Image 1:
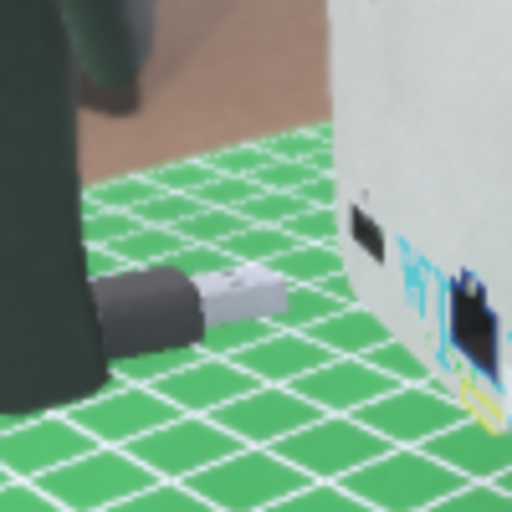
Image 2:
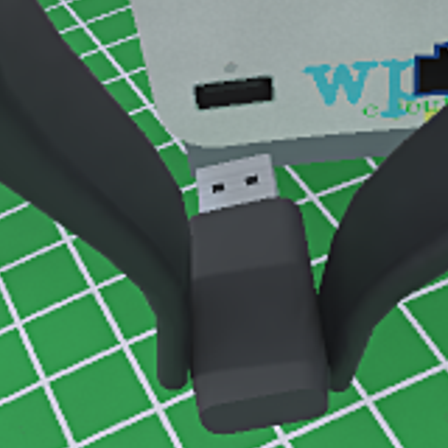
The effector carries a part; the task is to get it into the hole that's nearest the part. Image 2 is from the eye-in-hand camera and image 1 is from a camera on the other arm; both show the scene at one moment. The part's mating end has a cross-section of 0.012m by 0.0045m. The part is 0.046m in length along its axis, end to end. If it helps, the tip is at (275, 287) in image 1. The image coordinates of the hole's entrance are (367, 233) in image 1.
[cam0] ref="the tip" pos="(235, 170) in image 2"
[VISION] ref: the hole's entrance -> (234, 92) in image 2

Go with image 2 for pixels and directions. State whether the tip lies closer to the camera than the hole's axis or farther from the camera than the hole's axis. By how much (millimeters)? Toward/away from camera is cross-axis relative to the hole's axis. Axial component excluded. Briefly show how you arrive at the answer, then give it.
Image 2: tip at (235, 170), hole at (234, 92)
Image 1: tip at (275, 287), hole at (367, 233)
Let g be the gap along the axis, d the offset away from image 2's camera, and s the offset to the right in image 2
s ≈ -1.7 mm
In image 2 it looks 12.5 mm out along the axis: 0.59 g + 0.81 d + 0.01 s = 12.5
In image 1 it looks 13.2 mm out along the axis: 0.95 g + 0.11 d - 0.29 s = 13.2
Solving: g = 12.7 mm, d = 6.2 mm
Answer: farther, 6.2 mm
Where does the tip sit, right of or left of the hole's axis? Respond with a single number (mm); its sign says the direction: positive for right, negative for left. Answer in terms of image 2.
-1.7
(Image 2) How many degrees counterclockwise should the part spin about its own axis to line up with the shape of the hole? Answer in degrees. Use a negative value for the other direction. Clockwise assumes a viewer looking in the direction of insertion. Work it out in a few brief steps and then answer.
Across its tip, its midline runs from (199, 178) to (272, 161)
Matched to the hole, that would run from (198, 174) to (272, 165)
So it's rolled about 8° counterclockwise
Answer: -8
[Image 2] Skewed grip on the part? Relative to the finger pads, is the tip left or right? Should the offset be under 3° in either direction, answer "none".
none
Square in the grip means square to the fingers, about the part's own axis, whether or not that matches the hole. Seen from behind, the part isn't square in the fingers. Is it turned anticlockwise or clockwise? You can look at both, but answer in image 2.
anticlockwise
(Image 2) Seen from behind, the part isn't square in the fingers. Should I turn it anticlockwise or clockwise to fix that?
clockwise
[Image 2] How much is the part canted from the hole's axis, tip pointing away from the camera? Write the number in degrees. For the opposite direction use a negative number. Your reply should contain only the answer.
-1
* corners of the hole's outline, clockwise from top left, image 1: (350, 201), (382, 229), (383, 266), (352, 237)
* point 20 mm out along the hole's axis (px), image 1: (223, 255)
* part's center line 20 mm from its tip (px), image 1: (130, 313)
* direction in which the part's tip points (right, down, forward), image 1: [0.93, -0.19, 0.33]
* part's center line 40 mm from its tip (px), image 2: (259, 372)
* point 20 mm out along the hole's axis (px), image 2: (246, 169)
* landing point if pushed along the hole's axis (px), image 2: (228, 122)
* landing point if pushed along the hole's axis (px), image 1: (364, 273)
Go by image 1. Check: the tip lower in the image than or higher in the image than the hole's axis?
lower
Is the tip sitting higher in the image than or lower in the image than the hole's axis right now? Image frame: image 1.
lower
